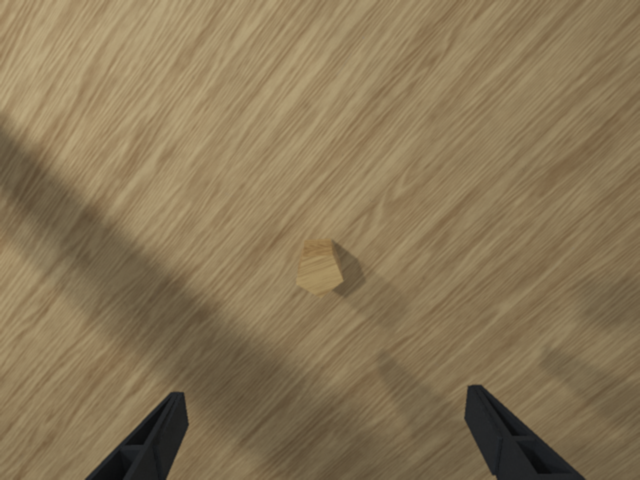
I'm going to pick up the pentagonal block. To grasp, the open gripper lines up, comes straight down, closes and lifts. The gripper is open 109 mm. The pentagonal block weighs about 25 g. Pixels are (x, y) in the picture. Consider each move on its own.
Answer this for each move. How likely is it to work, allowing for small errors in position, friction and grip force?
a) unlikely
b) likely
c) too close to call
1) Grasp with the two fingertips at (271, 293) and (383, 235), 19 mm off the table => b
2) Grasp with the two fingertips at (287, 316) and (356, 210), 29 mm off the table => b
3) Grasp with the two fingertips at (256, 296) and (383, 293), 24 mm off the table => a
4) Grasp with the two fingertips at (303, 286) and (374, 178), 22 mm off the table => b
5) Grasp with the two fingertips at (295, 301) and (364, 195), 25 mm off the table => b
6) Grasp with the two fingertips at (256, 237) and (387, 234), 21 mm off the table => a
